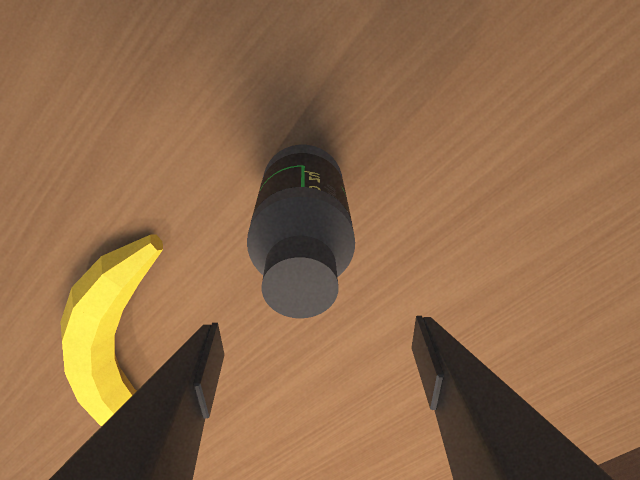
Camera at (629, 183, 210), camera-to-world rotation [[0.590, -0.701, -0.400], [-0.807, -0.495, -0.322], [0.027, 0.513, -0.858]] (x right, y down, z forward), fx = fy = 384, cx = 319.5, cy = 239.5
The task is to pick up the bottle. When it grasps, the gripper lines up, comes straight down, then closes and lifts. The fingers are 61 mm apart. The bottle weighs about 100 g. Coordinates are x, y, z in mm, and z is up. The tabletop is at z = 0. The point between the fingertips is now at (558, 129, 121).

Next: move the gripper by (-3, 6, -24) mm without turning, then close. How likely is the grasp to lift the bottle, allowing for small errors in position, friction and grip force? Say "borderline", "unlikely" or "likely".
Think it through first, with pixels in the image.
Open fingertips: (216, 289) and (381, 283)
Their height above the table: 97 mm
Way in: clear.
The fingers overlap it by 3 mm from their tips.
Width at the pads: 27 mm
Once gripped, the pads press on it head-on.
Weight: about 100 g
Center of mass: (302, 217), 1 mm horizontally from the middle of where it's gripped
The pads can hold that.
Answer: likely
